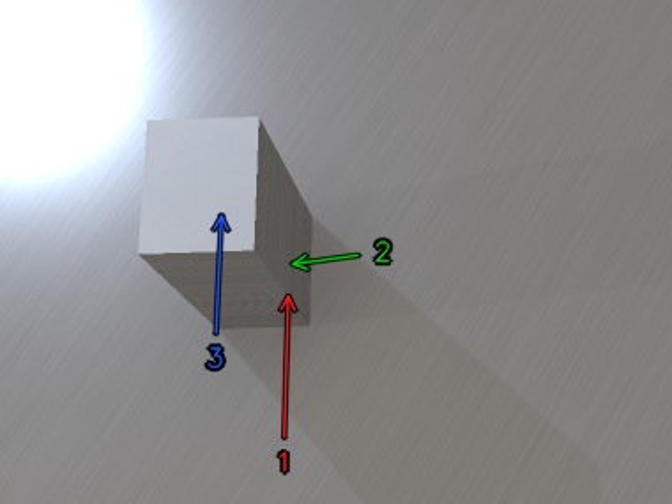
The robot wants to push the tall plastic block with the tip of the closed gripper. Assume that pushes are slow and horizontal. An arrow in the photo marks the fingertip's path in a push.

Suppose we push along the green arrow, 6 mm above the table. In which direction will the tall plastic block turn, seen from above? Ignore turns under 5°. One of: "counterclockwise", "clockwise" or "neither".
neither
